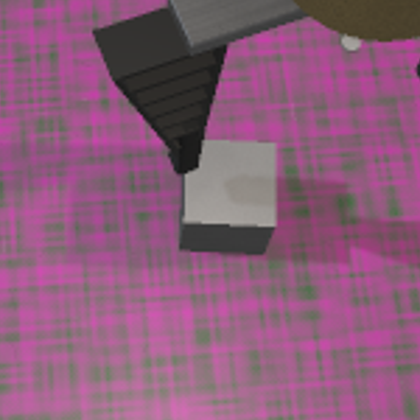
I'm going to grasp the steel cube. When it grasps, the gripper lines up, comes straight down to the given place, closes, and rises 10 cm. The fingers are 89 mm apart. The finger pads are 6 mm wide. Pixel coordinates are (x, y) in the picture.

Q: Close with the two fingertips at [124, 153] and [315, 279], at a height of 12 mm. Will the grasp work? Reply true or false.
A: true
